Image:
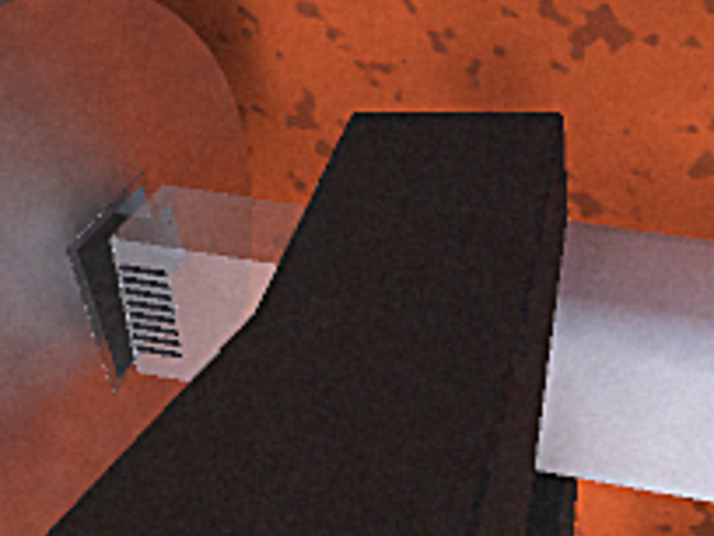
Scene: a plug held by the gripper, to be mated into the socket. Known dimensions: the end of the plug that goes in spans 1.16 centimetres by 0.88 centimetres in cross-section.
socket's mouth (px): [129, 282]
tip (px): [147, 277]
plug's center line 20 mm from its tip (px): [412, 320]
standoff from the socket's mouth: 0.002 m
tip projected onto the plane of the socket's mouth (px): [126, 272]

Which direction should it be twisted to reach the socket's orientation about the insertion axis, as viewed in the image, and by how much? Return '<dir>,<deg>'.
counterclockwise,5

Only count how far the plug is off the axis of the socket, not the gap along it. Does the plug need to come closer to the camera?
No.

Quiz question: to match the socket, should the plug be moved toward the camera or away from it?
Away from it

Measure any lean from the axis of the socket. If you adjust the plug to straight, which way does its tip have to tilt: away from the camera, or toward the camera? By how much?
Away from the camera, 4 degrees

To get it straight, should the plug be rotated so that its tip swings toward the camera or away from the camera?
Away from the camera
